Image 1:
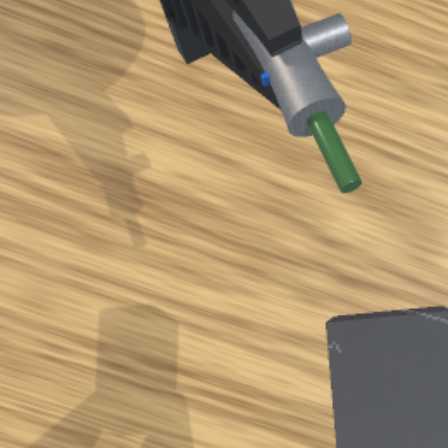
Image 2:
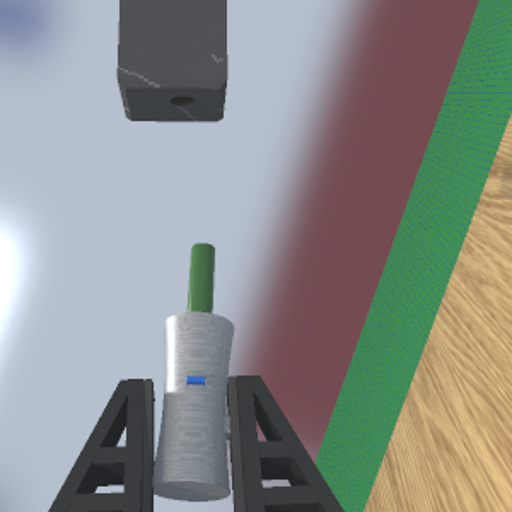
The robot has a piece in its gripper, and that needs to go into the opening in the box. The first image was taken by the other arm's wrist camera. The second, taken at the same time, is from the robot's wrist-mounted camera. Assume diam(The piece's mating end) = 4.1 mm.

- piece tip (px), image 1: (351, 186)
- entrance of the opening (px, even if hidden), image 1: (373, 331)
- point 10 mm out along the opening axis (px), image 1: (366, 271)
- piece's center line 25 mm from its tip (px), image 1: (292, 69)
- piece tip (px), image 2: (203, 248)
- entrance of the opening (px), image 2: (182, 101)
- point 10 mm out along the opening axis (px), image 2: (182, 154)
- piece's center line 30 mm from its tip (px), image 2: (193, 427)
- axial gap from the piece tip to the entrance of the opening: 27.1 mm
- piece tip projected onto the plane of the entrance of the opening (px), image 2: (203, 99)
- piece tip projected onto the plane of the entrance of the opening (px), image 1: (367, 338)
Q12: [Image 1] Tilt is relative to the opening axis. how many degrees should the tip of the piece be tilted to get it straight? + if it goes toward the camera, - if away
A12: +4°
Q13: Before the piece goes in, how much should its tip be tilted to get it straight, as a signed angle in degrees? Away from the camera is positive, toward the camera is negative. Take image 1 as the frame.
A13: -4°
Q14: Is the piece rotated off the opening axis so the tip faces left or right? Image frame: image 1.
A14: right
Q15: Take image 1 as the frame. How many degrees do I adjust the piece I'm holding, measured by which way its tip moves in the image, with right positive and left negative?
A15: -19°
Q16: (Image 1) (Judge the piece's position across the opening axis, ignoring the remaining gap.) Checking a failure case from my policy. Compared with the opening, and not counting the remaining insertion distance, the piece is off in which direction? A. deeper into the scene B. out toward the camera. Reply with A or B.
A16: A
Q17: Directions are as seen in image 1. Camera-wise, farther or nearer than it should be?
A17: Farther
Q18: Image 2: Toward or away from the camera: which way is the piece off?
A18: Toward the camera
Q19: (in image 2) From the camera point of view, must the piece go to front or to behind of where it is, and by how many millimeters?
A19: To behind, 0.9 mm
